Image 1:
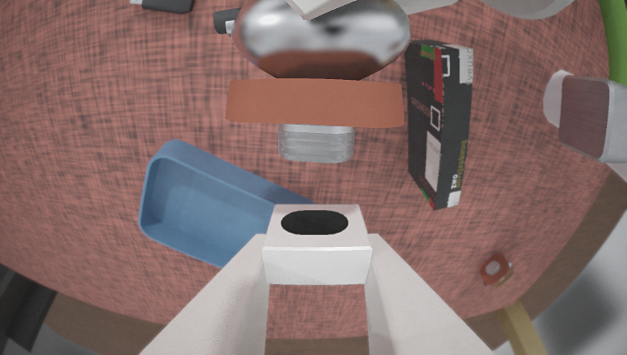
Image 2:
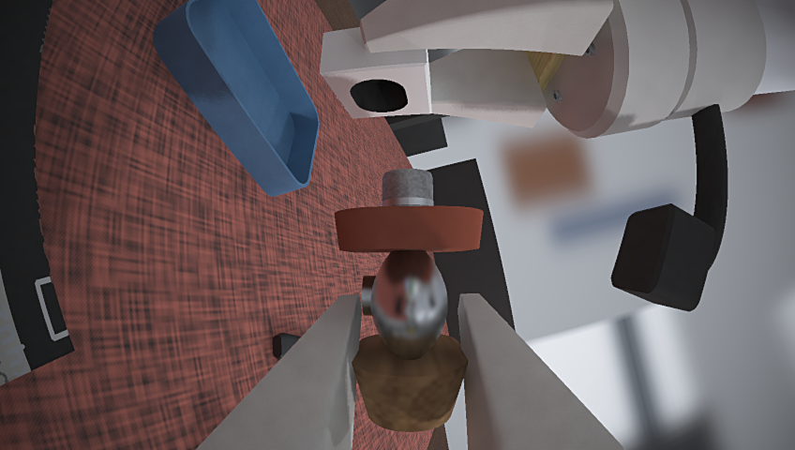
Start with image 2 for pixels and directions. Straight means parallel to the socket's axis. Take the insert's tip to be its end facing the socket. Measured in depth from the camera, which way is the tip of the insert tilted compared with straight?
Away from the camera
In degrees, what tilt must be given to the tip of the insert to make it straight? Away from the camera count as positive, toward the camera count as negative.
-2°
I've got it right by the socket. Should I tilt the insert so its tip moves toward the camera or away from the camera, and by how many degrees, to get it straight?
Tip toward the camera, 2°
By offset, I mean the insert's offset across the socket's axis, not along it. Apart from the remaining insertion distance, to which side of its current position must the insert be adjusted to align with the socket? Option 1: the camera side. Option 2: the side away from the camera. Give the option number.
2
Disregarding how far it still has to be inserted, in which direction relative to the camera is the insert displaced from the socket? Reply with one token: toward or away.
toward
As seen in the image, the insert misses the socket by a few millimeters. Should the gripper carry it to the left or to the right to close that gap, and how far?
To the left, 8.4 mm
